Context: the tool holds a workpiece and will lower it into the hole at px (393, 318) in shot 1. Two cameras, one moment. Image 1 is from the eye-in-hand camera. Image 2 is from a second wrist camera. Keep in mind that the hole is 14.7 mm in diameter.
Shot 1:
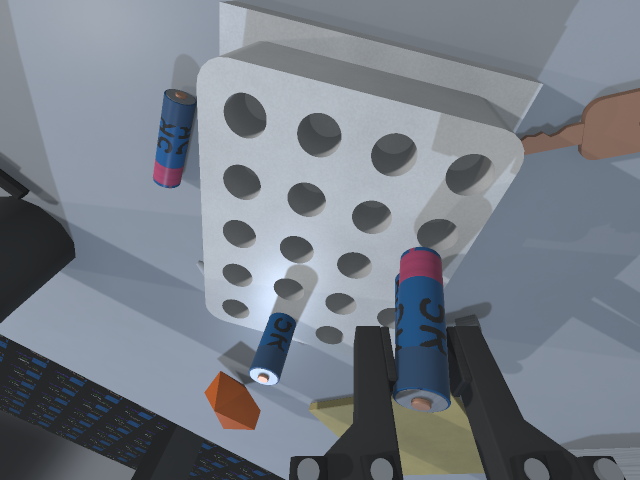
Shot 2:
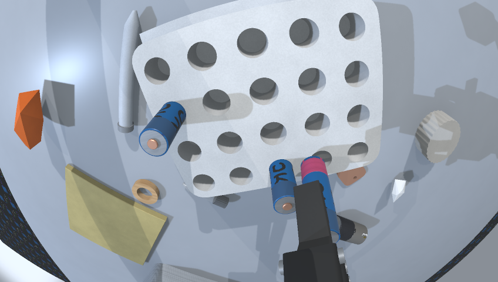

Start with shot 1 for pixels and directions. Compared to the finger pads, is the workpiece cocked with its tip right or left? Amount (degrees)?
12 degrees right
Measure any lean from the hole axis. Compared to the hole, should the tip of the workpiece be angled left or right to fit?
Left.
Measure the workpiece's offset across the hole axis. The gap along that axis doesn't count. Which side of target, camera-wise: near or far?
Near.
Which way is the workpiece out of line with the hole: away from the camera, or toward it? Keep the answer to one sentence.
It is out of line toward the camera.
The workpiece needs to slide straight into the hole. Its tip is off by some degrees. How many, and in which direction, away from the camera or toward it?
6 degrees, toward the camera.
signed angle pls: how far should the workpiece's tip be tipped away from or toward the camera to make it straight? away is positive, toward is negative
+6°
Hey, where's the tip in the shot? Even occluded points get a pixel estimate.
(420, 260)
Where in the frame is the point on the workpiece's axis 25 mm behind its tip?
(420, 318)
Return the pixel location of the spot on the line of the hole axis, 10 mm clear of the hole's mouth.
(392, 336)
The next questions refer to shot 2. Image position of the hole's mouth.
(241, 176)
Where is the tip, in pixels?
(312, 165)
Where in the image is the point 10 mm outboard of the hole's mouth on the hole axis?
(240, 187)
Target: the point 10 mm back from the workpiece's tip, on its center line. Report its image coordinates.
(314, 177)
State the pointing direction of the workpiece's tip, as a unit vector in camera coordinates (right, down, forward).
[0.10, -0.53, 0.84]
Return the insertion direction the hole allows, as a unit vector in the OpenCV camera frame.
[-0.01, -0.51, 0.86]
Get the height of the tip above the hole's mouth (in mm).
8.5
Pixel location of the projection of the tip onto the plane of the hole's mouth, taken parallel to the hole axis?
(309, 157)
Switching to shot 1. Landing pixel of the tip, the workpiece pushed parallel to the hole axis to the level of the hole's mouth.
(419, 245)
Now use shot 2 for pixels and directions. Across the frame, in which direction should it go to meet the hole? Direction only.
left
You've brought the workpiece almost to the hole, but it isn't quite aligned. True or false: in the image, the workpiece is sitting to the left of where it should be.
False
